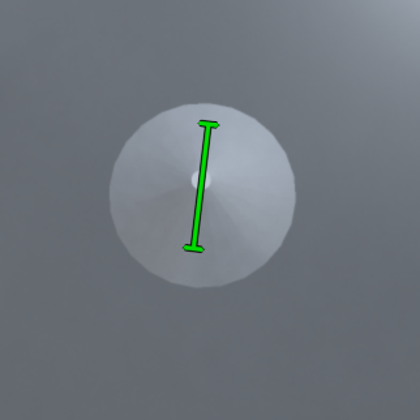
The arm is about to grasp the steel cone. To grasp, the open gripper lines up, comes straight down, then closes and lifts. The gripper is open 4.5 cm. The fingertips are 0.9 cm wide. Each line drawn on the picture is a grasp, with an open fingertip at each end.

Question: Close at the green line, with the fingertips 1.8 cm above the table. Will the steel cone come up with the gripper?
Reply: No.
